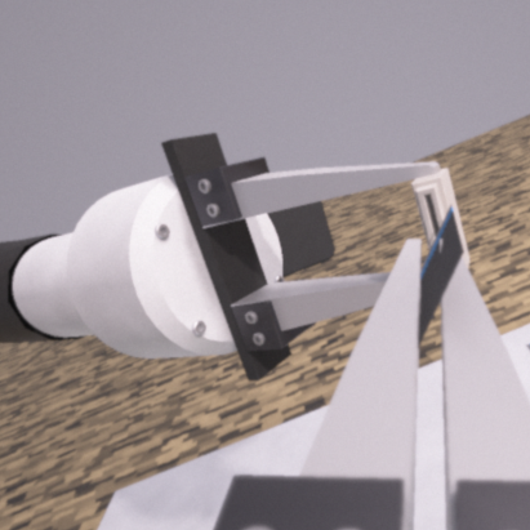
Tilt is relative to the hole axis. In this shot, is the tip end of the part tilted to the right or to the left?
It's tilted to the left.
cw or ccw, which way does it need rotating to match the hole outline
ccw
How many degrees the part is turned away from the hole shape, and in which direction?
38° clockwise
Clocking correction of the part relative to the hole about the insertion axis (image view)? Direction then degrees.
CCW 38 deg
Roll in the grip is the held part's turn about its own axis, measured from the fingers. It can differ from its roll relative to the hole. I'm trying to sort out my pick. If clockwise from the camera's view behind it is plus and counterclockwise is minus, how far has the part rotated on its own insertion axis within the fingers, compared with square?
24°
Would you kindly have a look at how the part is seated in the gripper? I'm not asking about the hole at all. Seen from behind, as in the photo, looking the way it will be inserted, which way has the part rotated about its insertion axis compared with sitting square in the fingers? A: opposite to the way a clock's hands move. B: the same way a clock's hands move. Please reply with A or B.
B
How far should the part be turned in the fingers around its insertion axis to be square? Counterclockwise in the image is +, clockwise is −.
24°
